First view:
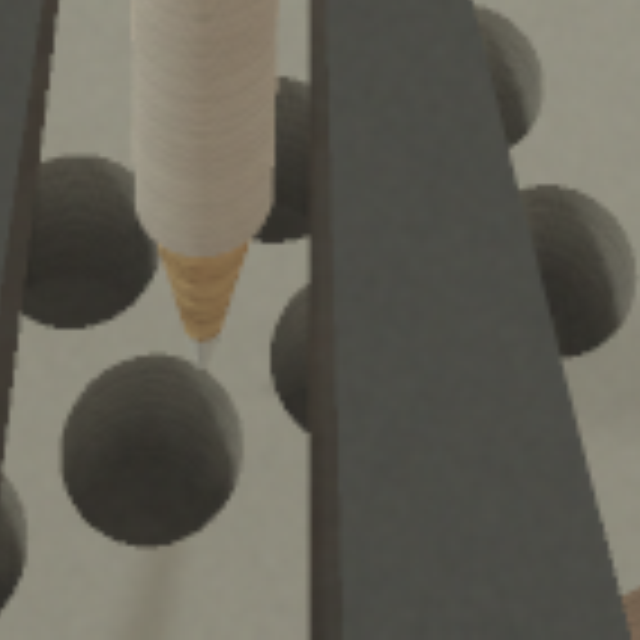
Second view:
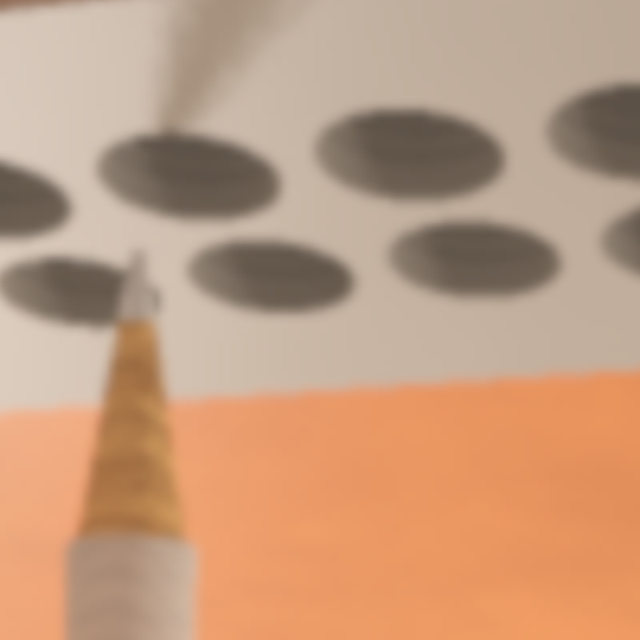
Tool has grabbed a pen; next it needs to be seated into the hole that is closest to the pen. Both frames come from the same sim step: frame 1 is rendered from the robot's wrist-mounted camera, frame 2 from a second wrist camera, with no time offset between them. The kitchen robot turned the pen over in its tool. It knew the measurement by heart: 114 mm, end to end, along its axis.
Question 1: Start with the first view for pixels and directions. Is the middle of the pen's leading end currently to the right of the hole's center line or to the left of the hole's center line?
right
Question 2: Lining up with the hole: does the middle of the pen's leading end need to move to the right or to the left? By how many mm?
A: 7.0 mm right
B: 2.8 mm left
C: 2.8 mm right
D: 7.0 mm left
B
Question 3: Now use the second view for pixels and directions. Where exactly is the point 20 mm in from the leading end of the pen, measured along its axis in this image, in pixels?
(132, 529)
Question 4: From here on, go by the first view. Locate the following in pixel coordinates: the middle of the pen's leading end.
(203, 363)
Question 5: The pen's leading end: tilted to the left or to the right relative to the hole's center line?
right
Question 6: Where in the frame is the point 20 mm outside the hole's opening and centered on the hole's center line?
(165, 338)
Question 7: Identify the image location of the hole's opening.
(152, 448)
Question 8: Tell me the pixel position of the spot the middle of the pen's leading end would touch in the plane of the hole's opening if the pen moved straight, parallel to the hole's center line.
(200, 382)
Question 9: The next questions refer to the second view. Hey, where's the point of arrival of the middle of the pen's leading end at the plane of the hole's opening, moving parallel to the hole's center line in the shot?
(142, 203)
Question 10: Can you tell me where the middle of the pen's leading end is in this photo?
(138, 250)
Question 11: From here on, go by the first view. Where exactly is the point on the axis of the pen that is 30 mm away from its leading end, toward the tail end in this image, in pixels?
(204, 115)
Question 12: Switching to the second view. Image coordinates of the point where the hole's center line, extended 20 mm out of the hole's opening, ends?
(165, 450)
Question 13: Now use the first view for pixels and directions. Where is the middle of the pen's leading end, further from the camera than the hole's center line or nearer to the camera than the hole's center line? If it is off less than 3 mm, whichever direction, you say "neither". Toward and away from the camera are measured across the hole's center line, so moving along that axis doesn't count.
further
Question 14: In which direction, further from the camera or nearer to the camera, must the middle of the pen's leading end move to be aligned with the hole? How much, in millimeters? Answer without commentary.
nearer, 4.9 mm
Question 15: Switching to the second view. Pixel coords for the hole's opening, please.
(189, 178)
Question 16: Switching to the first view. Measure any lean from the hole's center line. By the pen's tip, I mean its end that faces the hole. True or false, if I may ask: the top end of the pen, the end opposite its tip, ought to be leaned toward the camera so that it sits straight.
True
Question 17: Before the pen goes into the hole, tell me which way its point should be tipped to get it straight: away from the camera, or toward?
Away
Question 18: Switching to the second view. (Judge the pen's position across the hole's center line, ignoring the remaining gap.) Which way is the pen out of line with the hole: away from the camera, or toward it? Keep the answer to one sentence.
It is out of line away from the camera.
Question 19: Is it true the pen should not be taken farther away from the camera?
Yes
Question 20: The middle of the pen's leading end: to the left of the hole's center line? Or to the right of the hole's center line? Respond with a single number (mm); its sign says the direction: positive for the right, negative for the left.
-3.1
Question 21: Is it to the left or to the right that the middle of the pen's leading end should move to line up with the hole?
right
